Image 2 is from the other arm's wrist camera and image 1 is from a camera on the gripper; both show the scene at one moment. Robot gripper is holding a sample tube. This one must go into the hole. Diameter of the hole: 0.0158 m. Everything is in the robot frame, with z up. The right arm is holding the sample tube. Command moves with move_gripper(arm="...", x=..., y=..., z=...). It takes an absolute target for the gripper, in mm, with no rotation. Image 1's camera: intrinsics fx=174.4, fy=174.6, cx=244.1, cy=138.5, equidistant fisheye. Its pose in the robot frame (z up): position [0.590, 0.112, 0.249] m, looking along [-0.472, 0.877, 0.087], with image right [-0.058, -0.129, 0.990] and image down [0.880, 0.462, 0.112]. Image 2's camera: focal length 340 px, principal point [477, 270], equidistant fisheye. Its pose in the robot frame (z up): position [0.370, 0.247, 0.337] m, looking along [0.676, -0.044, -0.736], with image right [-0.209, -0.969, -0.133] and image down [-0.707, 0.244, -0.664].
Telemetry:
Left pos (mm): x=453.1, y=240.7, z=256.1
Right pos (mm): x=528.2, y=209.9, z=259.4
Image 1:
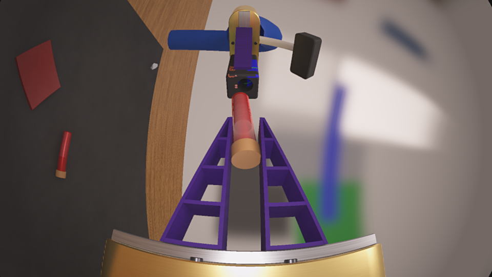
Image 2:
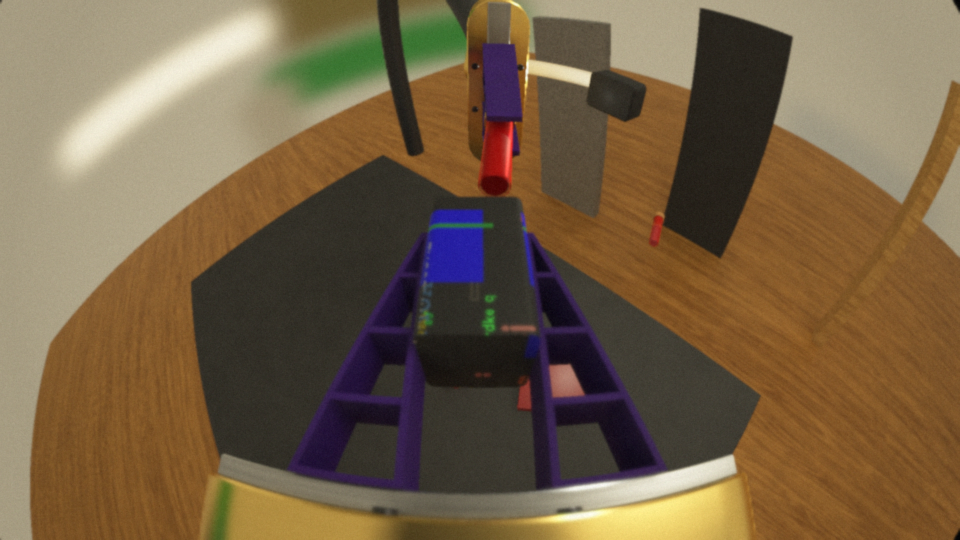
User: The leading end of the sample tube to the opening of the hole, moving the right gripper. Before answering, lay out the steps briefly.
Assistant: Now at x=528.2, y=209.9, z=259.4
Move by x=-27.7, y=9.6, z=4.2
x: 528.2 - 27.7 = 500.5
y: 209.9 + 9.6 = 219.5
z: 259.4 + 4.2 = 263.6
Answer: move_gripper(arm="right", x=500.5, y=219.5, z=263.6)
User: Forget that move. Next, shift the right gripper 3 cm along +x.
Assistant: move_gripper(arm="right", x=558.2, y=209.9, z=259.4)
